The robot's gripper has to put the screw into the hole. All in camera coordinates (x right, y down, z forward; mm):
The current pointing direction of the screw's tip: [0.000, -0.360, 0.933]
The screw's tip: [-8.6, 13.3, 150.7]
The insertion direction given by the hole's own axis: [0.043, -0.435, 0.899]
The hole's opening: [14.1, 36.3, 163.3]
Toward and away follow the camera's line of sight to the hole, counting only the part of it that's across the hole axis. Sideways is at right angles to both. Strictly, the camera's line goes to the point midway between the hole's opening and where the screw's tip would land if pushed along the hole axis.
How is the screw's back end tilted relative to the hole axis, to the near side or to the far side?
Near side
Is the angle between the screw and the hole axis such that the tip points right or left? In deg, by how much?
Left, 2 degrees
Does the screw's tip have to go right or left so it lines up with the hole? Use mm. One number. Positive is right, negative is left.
+23.4
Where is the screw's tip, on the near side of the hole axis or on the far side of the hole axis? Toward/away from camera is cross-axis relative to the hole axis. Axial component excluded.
Near side
